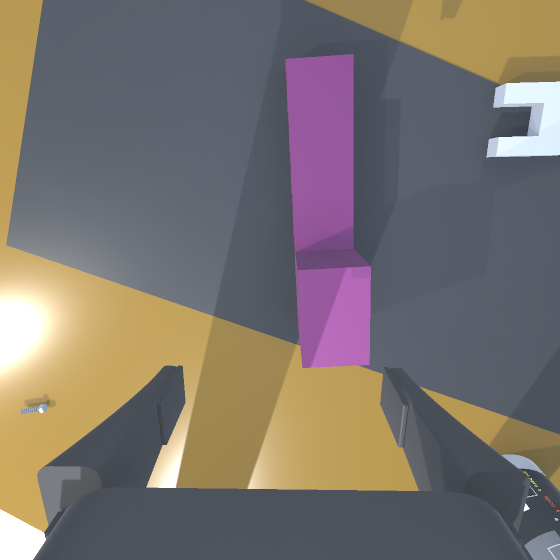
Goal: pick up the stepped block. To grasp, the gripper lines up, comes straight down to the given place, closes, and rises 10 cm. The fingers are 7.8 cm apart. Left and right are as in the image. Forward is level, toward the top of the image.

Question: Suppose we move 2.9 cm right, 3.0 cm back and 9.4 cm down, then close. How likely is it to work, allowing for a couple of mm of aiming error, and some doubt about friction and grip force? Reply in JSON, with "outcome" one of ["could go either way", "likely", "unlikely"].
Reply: {"outcome": "likely"}

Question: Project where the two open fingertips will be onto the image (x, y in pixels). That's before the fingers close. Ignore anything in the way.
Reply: (268, 345) and (383, 346)

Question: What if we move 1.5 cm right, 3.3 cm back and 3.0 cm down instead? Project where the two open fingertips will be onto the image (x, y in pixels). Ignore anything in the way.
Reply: (235, 408) and (390, 409)

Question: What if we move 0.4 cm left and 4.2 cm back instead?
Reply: (183, 469) and (364, 471)
